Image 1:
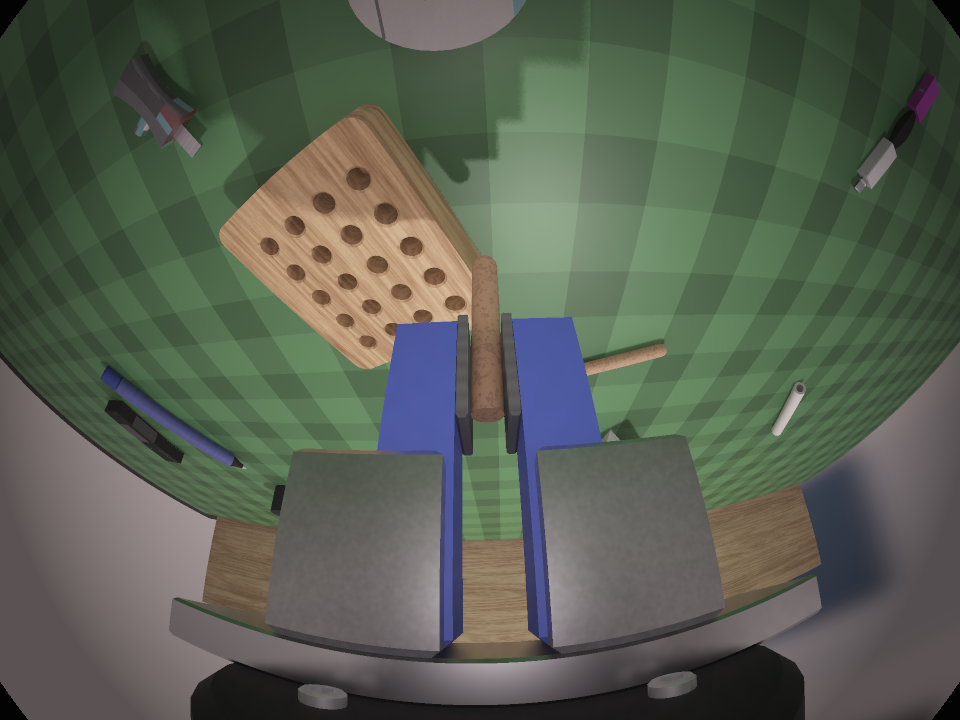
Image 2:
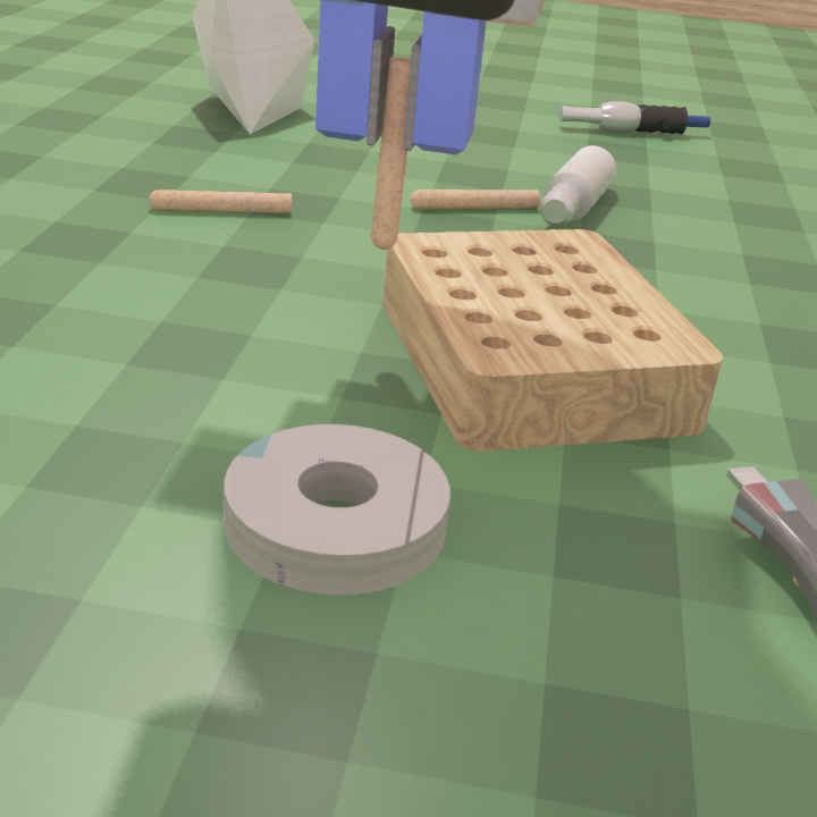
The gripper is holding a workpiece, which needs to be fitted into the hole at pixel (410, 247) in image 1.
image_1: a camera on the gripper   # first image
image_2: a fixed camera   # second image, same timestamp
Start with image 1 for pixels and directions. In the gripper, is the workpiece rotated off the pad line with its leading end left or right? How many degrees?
right, 1 degree

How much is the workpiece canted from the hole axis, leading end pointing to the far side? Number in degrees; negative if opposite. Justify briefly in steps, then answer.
If it were straight, the workpiece would be seen about 35° from end-on
It's seen about 40° from end-on
Its tail end leans 40 - 35 = 5° to the far side, so its leading end points to the near side
=> -5

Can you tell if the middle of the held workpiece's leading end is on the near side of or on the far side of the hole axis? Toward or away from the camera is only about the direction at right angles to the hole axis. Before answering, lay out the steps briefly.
Image 1: leading end at (484, 260), hole at (410, 247)
Image 2: leading end at (382, 248), hole at (463, 292)
Let g be the gap along the axis, d the offset away from image 1's camera, and s the offset to the right in image 1
s ≈ 18.6 mm
In image 1 it looks -1.2 mm out along the axis: 0.56 g + 0.82 d - 0.15 s = -1.2
In image 2 it looks 7.6 mm out along the axis: 0.91 g + 0.4 d + 0.11 s = 7.6
Solving: g = 7.5 mm, d = -3.2 mm
=> near side

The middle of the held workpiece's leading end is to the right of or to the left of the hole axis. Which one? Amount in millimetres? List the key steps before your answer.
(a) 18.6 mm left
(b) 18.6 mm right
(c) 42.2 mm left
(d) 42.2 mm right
Leading end at (484, 260), hole at (410, 247)
Gap along the axis ≈ 7.6 mm
Pushed straight in, it lands at (483, 243)
Its miss has a component of 72.2 px right
Scale that way ≈ 3.88 px/mm
Offset = 72.2 / 3.88 = 18.6 mm
=> b
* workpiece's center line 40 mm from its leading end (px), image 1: (487, 412)
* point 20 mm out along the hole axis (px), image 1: (399, 297)
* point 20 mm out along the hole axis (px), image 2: (473, 207)
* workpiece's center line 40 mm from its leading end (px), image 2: (403, 62)
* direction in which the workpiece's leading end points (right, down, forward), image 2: [-0.12, 0.89, 0.44]
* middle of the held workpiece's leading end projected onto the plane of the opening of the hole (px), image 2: (380, 280)

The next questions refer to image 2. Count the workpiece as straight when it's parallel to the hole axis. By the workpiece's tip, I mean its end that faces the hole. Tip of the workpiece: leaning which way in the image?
Left

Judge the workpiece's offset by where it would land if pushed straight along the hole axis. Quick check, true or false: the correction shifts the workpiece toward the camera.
True

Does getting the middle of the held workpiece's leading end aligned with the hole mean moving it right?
yes
